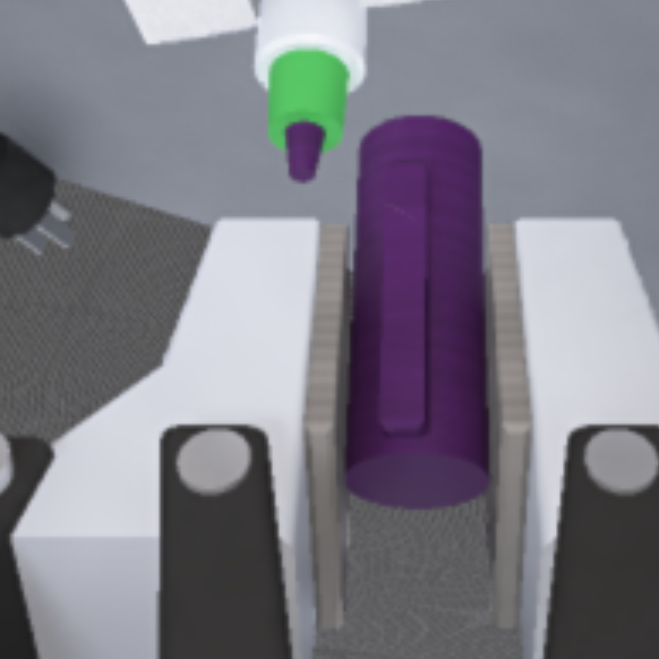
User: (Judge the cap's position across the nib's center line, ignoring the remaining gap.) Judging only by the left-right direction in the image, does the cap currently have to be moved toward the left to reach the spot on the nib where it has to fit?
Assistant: Yes

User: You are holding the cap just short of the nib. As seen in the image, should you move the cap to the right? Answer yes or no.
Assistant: No

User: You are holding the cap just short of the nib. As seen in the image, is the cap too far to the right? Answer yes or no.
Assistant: Yes

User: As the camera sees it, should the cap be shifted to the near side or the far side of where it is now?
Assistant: the far side

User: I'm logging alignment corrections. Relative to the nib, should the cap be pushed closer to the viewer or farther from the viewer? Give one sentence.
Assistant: It should be pushed farther from the viewer.
